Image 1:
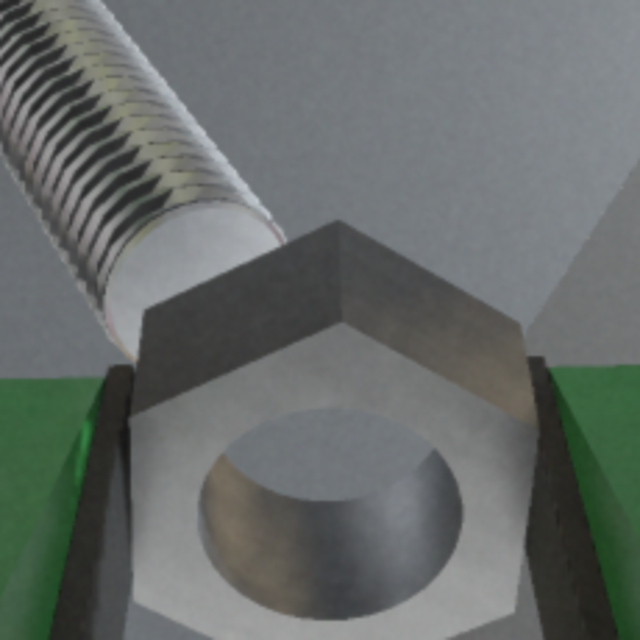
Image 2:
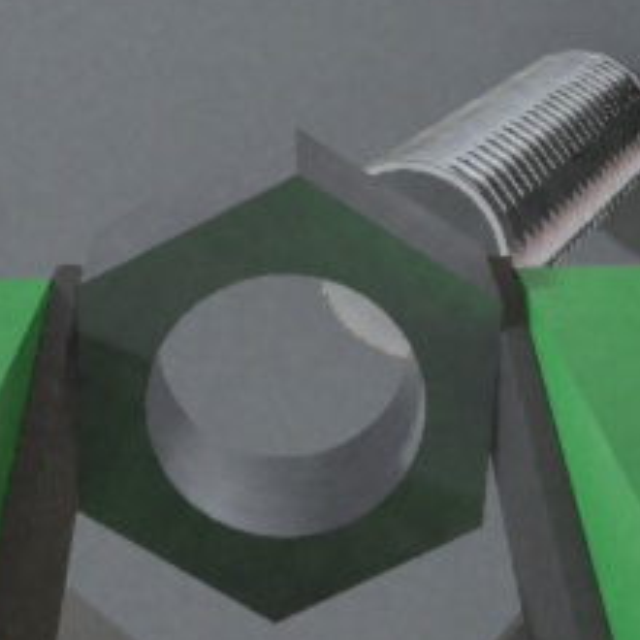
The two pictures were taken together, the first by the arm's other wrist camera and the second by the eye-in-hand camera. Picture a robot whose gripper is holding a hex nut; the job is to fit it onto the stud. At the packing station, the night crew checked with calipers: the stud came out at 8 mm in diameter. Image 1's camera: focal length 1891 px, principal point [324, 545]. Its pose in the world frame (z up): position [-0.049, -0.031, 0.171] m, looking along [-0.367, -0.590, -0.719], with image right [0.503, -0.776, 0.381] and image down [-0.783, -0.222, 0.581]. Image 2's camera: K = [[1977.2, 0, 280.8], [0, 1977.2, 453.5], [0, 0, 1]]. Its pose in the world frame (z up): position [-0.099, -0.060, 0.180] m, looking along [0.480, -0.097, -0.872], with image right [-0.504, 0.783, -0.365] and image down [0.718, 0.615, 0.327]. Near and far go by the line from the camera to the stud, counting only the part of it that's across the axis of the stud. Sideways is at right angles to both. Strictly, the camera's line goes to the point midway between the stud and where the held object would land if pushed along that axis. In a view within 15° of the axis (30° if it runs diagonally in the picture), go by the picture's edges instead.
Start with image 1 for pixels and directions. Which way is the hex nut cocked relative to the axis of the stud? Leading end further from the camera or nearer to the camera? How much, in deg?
Further, 12°
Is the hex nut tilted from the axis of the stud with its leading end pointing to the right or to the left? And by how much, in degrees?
Right, 18°
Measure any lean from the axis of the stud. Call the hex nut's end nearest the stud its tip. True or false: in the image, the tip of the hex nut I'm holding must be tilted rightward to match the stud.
False
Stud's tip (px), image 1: [201, 293]
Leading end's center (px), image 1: [327, 402]
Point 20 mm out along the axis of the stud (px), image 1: [415, 605]
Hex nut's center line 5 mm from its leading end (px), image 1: [329, 486]
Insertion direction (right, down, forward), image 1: [-0.38, -0.58, 0.72]
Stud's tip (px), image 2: [409, 263]
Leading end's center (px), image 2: [284, 339]
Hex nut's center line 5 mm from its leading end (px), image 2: [285, 389]
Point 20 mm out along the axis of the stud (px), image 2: [196, 431]
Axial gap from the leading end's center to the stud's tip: 9 mm
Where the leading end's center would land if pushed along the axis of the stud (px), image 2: [373, 271]
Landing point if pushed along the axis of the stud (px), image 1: [235, 276]
